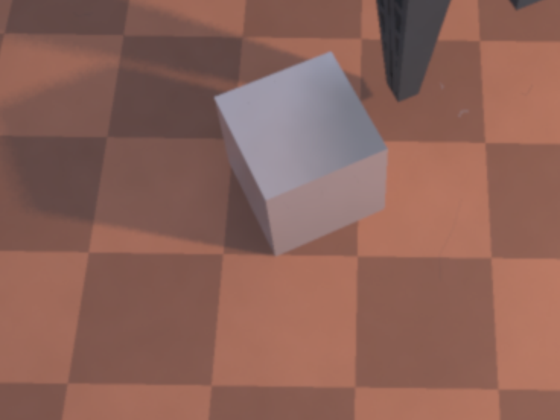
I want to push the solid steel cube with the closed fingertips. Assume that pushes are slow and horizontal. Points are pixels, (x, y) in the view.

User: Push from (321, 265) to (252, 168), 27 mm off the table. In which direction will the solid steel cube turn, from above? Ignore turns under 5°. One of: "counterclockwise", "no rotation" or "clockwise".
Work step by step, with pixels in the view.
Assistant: In the view, it goes mostly up.
The center of mass is at (302, 155). Projected to the push's height, it's at (302, 148).
The push's line passes left of the center of mass.
Pushing up, left of the center of mass, turns it clockwise.
Answer: clockwise
